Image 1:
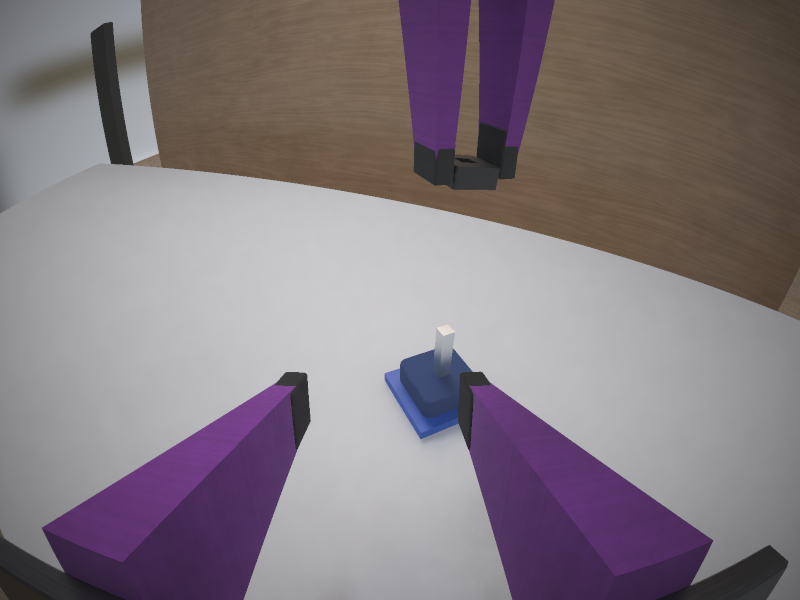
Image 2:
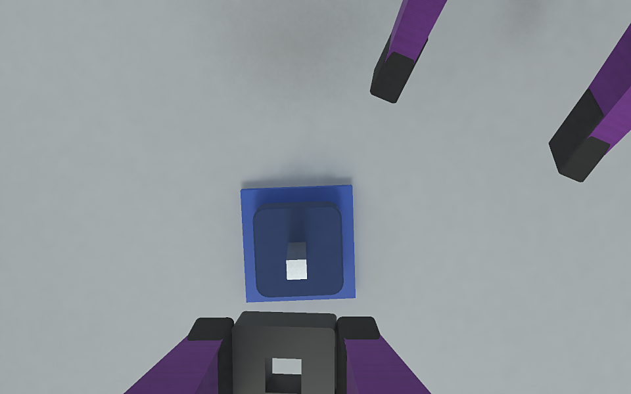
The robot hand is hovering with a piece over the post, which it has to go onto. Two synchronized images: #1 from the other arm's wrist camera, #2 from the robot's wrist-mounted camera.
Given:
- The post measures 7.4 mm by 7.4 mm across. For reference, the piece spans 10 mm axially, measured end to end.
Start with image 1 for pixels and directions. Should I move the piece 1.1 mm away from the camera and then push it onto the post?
No. That move goes the wrong way. Swing the piece's tail end 5 degrees left and 4 degrees toward the camera, pivoting on its leading end. Twist it 2 degrees counterclockwise, as seen from its tail end. Shift the piece 1.1 mm toward the camera. Then slide it straight on.
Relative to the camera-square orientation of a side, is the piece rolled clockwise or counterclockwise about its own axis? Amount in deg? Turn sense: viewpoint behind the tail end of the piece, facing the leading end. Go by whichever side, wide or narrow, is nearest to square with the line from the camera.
counterclockwise, 34 degrees
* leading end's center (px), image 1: [461, 182]
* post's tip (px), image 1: [445, 329]
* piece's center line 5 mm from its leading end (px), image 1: [463, 171]
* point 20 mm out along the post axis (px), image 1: [449, 300]
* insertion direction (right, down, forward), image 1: [-0.01, 0.81, 0.59]
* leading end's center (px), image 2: [289, 357]
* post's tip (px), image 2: [296, 269]
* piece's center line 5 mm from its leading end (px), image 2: [286, 366]
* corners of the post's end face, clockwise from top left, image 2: [286, 260], [306, 259], [307, 278], [287, 279]
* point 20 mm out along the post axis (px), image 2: [296, 284]
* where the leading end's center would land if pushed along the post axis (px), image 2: [294, 271]
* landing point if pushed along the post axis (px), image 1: [446, 328]
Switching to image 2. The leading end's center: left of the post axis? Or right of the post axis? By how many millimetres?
left, 1.0 mm
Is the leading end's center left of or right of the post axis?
left
